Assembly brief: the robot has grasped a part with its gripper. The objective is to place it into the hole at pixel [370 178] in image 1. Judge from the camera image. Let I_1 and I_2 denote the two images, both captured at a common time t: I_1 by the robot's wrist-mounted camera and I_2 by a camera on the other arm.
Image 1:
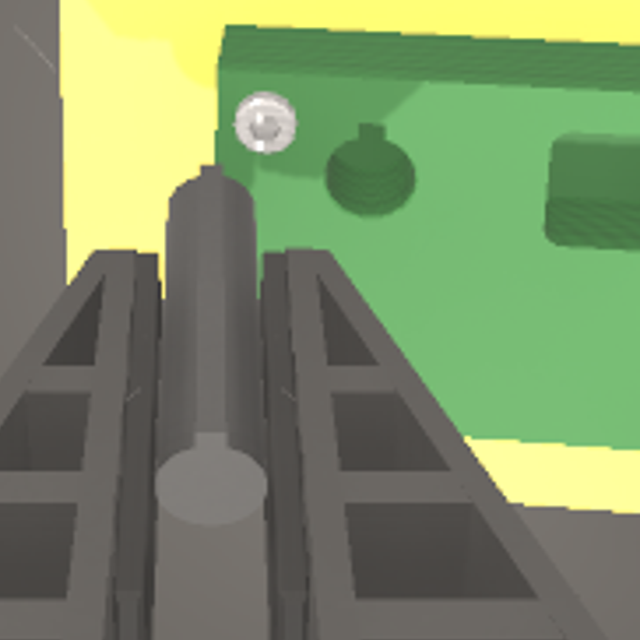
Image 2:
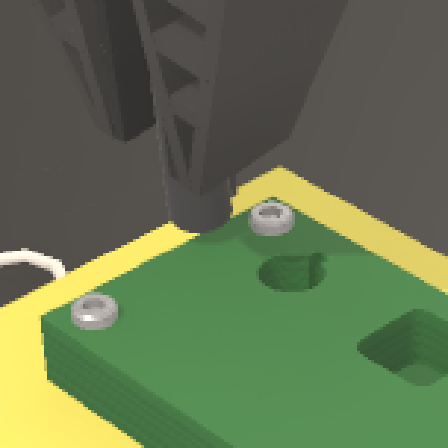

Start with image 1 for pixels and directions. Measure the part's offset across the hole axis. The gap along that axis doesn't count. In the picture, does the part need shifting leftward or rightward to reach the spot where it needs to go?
It needs shifting rightward.
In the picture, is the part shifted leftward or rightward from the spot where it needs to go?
It's shifted leftward.
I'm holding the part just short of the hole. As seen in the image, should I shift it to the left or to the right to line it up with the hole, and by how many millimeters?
To the right, 17.0 mm
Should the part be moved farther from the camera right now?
No
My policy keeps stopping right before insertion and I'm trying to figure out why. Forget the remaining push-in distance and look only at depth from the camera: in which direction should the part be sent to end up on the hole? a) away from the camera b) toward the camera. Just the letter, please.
b
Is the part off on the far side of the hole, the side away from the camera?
Yes
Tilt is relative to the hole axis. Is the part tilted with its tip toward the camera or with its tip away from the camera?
It's tilted 7.8° with its tip toward the camera.
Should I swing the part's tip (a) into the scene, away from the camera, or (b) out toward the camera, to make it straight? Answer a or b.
a
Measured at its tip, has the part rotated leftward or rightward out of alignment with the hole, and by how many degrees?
Leftward, 5.7°
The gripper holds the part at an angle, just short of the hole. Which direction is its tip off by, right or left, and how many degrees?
Left, 5.7 degrees
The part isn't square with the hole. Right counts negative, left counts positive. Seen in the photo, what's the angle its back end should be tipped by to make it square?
5.7°
